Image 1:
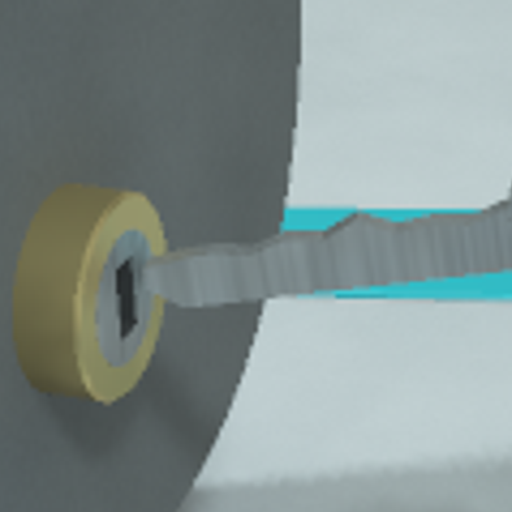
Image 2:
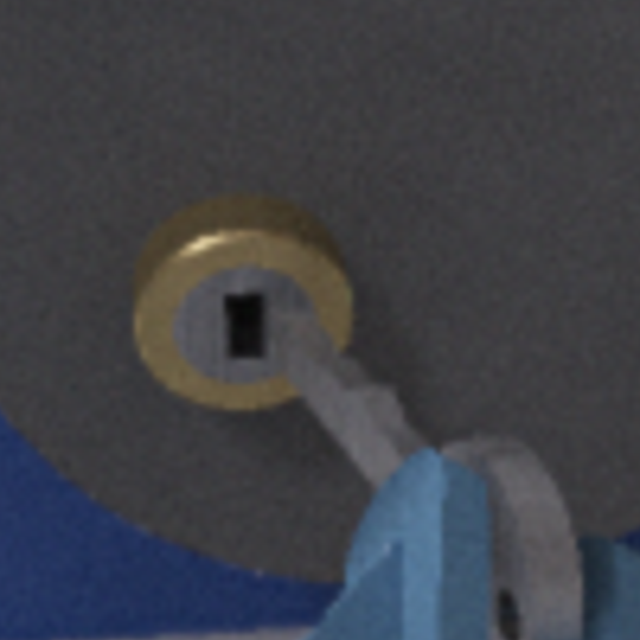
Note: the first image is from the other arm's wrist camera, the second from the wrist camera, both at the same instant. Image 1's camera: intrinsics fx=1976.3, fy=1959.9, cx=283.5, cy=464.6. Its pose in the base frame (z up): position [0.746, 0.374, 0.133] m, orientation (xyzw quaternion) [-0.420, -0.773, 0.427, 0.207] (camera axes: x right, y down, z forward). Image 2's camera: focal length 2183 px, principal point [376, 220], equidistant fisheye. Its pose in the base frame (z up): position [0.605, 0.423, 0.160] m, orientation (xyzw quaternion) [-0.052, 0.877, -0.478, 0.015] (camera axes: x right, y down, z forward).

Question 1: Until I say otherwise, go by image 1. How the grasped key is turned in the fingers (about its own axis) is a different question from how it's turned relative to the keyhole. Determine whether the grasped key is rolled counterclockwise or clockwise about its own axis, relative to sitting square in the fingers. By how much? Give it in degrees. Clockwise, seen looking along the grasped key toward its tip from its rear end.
30° counterclockwise
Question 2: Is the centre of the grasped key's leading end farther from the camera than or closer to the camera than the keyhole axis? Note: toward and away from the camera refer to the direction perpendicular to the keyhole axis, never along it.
farther
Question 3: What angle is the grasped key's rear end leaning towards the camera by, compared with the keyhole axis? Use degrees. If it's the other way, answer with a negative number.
-9
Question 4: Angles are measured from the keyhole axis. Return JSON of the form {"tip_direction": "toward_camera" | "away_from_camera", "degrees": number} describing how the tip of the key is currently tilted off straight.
{"tip_direction": "toward_camera", "degrees": 9}
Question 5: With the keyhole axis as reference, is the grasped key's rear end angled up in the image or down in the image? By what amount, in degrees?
15° up
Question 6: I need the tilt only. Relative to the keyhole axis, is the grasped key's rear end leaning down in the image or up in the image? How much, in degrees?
15° up
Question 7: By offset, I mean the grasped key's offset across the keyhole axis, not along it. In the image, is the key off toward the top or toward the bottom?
Top
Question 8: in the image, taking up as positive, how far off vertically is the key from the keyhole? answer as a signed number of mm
+2.4 mm
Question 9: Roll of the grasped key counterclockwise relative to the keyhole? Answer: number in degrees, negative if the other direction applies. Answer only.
-5
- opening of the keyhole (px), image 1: [125, 298]
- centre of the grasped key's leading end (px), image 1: [147, 273]
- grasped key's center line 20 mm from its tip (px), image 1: [371, 247]
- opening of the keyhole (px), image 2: [245, 325]
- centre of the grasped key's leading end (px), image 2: [285, 320]
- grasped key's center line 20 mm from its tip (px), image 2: [377, 430]
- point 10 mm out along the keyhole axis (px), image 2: [255, 397]
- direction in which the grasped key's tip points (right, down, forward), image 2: [-0.39, -0.39, 0.83]
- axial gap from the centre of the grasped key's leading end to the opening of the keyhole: 0.6 mm
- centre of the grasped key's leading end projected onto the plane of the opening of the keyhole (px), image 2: [284, 315]
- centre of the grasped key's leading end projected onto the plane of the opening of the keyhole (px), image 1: [140, 272]
